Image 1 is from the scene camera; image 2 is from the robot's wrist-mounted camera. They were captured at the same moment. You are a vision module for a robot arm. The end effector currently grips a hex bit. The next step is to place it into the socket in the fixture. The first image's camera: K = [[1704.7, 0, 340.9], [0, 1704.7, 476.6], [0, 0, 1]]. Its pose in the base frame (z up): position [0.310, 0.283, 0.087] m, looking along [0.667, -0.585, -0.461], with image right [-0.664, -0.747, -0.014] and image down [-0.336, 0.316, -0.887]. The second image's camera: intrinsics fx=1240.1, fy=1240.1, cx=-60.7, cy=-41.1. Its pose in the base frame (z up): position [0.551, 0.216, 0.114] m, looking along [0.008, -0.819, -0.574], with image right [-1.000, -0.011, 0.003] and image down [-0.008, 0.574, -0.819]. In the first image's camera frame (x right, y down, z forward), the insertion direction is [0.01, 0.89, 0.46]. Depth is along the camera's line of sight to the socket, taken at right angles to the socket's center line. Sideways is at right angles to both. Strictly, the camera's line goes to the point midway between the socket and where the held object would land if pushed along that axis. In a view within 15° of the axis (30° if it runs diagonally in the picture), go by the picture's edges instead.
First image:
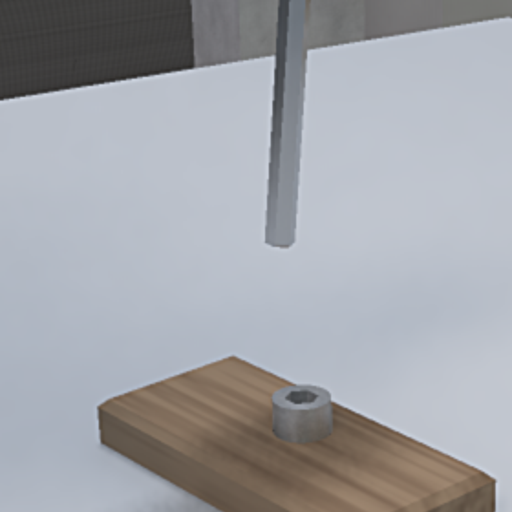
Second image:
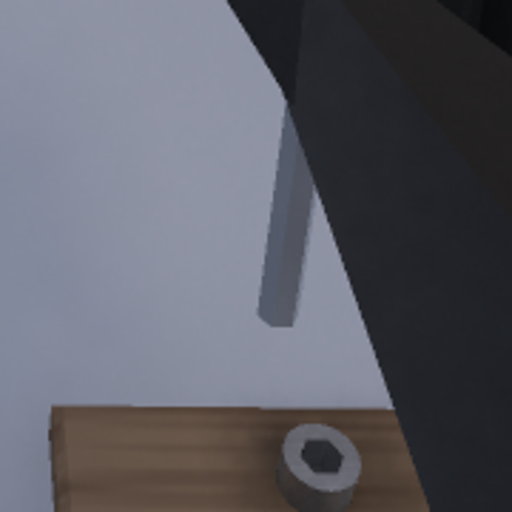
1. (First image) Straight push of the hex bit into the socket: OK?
Not yet. Swing the hex bit's top 5 degrees left and 6 degrees to the near side, pivoting on its tip. Shift the hex bit 3 mm right and 9 mm to the near side. Then guide it straight in.
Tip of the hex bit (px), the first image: [279, 244]
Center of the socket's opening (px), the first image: [301, 397]
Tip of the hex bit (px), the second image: [277, 316]
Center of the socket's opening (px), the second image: [321, 456]
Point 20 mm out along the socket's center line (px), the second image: [352, 357]
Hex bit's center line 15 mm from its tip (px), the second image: [291, 216]
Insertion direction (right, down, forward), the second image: [0.00, 0.82, 0.57]
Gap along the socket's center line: 23 mm
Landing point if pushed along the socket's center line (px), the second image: [249, 431]
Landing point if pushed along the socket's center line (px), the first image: [283, 375]
